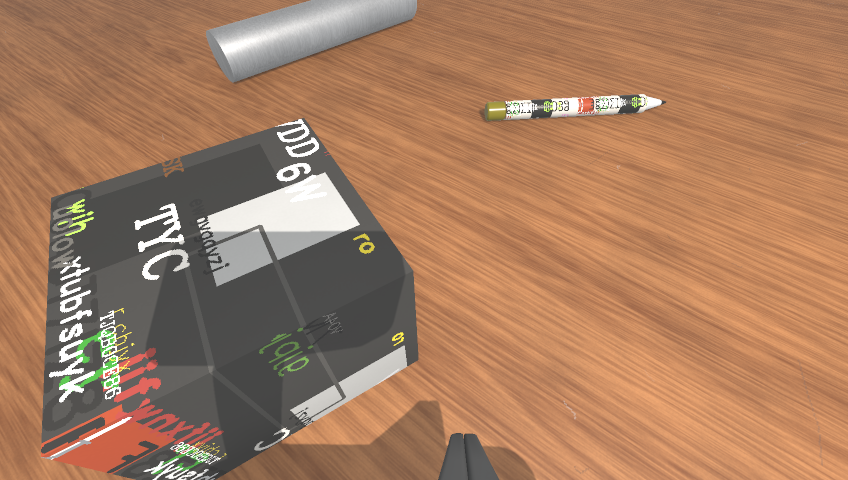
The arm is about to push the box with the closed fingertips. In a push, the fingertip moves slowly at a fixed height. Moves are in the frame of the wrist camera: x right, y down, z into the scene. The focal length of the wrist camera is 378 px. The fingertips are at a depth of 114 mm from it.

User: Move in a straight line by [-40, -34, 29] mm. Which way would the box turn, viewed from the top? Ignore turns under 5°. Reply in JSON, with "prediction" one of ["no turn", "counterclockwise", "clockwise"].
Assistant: {"prediction": "counterclockwise"}

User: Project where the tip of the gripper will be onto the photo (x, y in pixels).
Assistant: [350, 310]

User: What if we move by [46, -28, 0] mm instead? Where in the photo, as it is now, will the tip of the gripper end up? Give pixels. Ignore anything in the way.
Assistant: [616, 347]

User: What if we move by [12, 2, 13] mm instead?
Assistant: [495, 427]

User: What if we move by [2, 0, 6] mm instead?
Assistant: [468, 430]

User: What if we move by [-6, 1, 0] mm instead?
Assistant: [444, 443]

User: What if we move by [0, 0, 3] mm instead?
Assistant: [463, 435]

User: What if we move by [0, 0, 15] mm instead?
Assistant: [458, 417]
